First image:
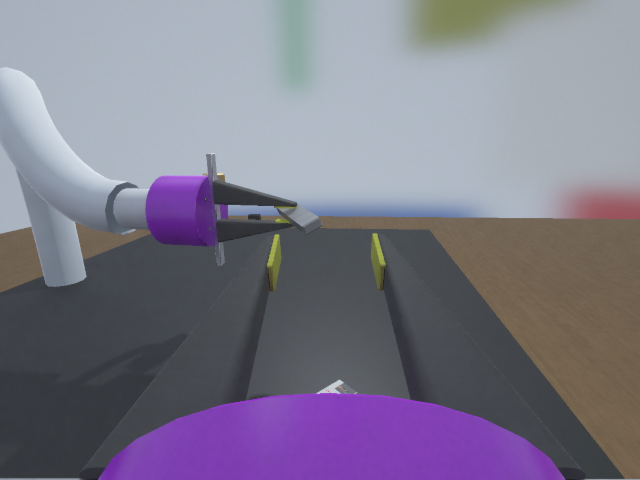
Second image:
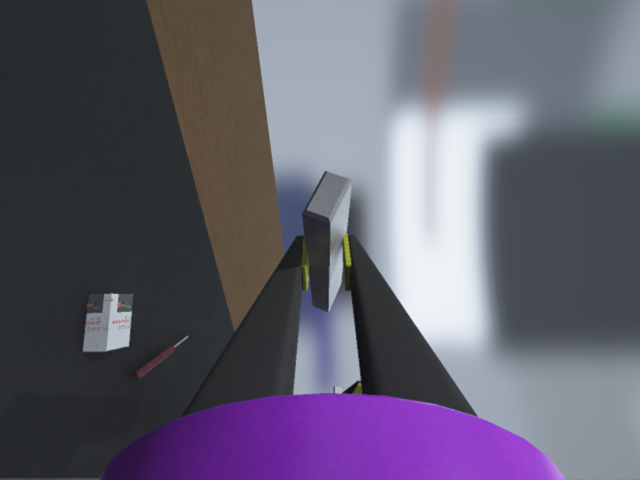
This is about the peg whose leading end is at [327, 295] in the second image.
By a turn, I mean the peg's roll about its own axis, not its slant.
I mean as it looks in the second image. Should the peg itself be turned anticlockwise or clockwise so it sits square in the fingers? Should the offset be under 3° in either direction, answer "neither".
Anticlockwise
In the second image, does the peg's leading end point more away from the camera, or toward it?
Away
